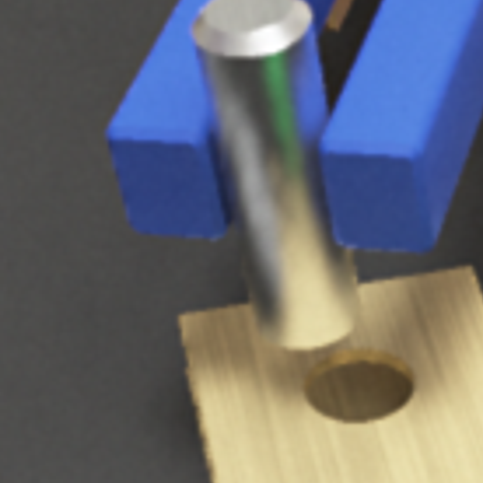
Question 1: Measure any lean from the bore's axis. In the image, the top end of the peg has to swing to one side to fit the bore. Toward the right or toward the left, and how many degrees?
Toward the right, 4°
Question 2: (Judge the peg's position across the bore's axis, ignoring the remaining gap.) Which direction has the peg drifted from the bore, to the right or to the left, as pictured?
It has drifted to the left.
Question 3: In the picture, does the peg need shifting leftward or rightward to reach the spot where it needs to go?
It needs shifting rightward.
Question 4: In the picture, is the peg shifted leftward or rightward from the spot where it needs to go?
It's shifted leftward.
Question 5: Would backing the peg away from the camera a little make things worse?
Yes
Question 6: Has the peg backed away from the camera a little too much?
Yes
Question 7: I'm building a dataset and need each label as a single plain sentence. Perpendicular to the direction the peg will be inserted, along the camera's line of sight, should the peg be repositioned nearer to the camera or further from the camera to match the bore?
It should be repositioned nearer to the camera.
